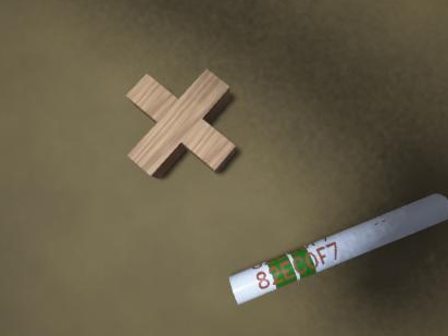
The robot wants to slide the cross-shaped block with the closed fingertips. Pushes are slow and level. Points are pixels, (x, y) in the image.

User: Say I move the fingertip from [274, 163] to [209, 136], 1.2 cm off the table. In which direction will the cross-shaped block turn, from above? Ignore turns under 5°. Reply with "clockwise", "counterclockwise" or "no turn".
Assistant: no turn
